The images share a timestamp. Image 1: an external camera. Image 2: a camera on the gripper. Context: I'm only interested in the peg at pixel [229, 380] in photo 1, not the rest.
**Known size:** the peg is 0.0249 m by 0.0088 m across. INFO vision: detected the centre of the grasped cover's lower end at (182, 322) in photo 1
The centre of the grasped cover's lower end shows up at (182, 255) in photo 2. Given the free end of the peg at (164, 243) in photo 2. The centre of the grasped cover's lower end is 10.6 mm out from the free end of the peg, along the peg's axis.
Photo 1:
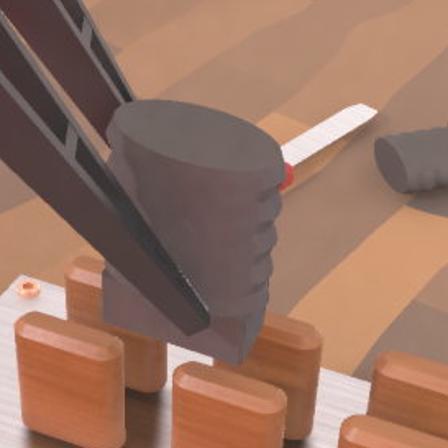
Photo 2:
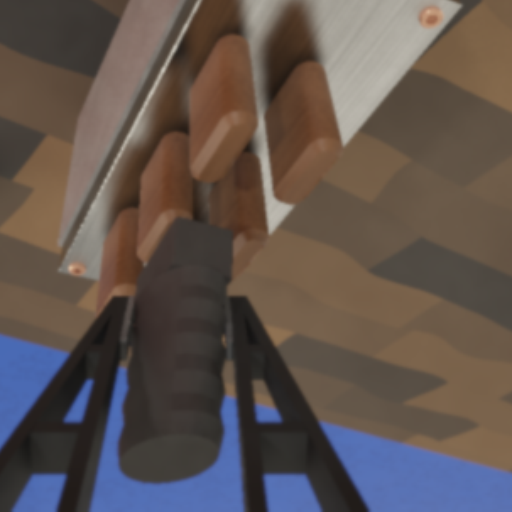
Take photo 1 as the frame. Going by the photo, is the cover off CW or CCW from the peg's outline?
It's off 2° CCW.
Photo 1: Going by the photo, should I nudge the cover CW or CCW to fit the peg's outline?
Nudge it 2° CW.
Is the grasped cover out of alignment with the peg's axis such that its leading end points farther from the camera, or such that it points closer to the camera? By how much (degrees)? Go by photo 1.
farther, 4°
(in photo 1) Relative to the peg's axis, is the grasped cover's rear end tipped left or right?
right
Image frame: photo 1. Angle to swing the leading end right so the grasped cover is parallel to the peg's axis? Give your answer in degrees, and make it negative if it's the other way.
2
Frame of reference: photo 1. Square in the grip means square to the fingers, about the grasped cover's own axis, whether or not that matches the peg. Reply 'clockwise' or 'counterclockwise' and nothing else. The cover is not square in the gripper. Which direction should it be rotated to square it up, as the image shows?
counterclockwise
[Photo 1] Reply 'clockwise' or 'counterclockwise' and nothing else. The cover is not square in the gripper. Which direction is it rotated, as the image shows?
clockwise
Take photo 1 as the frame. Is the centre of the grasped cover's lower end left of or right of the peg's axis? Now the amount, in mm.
left, 10.0 mm
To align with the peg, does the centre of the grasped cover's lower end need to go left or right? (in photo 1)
right
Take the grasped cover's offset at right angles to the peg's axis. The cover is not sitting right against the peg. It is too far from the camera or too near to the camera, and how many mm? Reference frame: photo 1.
Too far from the camera, by 4.9 mm.
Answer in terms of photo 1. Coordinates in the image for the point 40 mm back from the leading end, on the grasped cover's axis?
(195, 160)
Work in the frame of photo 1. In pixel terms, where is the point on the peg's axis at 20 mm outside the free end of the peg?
(234, 303)
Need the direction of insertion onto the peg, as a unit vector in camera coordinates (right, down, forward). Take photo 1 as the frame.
[-0.08, 0.74, 0.66]
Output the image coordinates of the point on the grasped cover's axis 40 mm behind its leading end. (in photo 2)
(170, 430)
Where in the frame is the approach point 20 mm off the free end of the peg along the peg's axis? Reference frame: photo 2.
(162, 313)
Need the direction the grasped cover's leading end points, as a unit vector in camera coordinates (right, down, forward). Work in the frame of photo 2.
[0.04, -0.71, 0.70]
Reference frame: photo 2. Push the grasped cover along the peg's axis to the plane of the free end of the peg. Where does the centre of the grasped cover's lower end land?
(182, 220)
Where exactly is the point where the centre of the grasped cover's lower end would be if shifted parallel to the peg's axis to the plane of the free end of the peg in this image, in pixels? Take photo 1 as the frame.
(181, 362)
